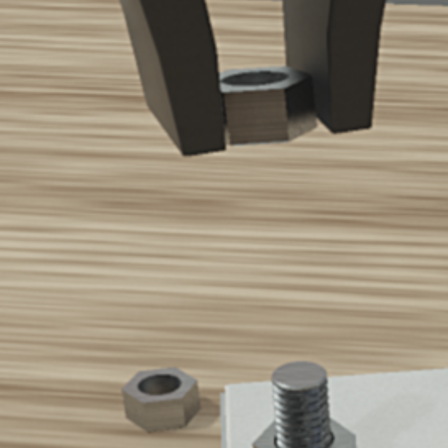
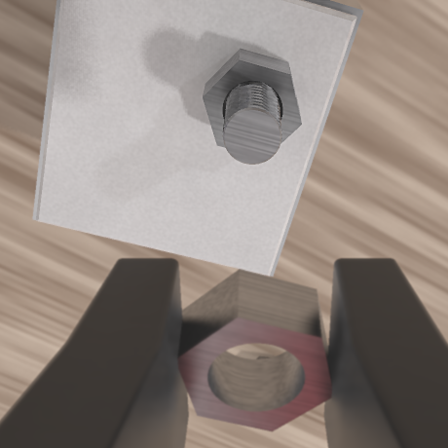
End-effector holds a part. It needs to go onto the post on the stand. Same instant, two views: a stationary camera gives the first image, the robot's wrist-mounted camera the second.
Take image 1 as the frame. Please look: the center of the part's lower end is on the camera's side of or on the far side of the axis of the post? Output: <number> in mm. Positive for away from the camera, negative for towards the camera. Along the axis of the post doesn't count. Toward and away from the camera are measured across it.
8
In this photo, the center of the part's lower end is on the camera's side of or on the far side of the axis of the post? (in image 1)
Far side
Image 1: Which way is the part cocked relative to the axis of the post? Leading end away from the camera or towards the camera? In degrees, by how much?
5.9 deg towards
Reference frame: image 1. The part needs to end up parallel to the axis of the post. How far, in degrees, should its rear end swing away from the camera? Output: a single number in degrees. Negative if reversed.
-5.9
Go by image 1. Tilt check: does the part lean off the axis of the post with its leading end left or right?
Right
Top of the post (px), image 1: (299, 373)
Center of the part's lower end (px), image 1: (260, 132)
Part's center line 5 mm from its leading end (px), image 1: (257, 100)
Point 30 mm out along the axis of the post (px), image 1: (286, 210)
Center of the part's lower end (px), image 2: (256, 327)
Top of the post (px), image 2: (252, 137)
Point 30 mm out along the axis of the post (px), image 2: (251, 222)
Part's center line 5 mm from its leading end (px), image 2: (256, 356)
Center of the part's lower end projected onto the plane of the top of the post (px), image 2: (256, 188)
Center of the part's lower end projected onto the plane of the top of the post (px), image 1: (279, 351)
